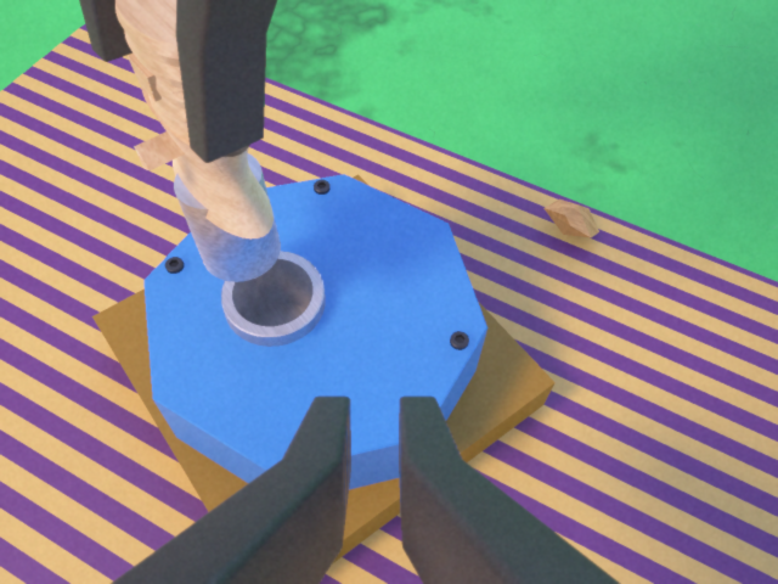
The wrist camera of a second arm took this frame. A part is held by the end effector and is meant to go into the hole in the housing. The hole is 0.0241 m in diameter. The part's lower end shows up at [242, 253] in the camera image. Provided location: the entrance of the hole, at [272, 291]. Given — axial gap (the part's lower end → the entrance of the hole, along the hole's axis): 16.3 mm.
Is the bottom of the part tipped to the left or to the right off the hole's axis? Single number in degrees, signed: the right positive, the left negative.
+3
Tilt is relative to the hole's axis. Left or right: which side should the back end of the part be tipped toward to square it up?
Right
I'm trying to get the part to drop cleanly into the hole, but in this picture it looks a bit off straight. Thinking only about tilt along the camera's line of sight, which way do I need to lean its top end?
Toward the camera
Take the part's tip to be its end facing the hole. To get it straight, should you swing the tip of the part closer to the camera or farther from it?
farther
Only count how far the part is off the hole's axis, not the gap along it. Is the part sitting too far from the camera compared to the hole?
Yes
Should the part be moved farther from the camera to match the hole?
No
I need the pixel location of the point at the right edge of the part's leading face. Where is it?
[278, 243]
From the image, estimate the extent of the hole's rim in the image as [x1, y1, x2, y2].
[232, 258, 312, 326]
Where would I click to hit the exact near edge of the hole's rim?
[280, 325]
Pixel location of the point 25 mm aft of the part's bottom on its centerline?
[221, 188]
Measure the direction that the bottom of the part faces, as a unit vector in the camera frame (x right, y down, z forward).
[0.06, 0.62, 0.78]
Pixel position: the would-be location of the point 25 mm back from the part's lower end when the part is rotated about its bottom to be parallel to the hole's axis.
[227, 194]
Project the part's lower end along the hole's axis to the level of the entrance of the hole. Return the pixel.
[250, 284]
